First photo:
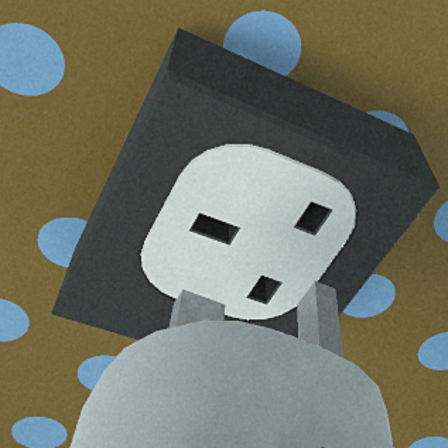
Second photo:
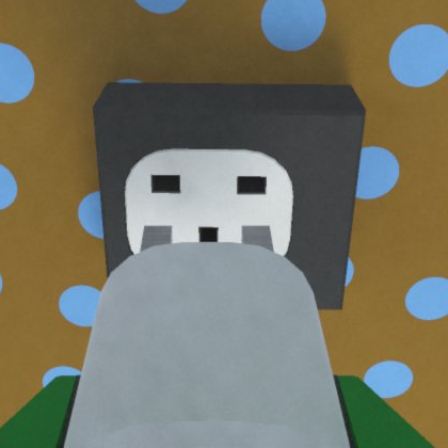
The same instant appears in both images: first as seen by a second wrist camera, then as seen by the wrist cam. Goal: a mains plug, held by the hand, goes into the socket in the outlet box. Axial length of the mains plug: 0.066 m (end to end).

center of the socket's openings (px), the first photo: (247, 241)
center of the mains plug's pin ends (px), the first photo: (238, 316)
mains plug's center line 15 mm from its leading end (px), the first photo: (232, 393)
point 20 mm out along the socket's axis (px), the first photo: (248, 317)
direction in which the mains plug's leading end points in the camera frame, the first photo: [0.00, -0.49, 0.87]
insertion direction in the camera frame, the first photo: [-0.05, -0.48, 0.88]
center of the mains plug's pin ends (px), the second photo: (206, 265)
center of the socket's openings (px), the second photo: (208, 217)
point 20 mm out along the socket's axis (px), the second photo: (205, 258)
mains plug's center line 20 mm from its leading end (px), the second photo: (206, 322)
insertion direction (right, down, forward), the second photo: [0.03, -0.45, 0.89]
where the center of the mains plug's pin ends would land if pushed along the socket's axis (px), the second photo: (209, 223)
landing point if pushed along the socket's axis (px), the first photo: (239, 239)
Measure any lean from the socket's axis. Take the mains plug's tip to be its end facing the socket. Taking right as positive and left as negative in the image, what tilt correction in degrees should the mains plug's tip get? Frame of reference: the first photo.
-3.1°
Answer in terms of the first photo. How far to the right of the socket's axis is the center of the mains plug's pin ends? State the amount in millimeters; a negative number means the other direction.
-1.8
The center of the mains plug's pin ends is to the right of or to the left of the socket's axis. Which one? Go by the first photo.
left
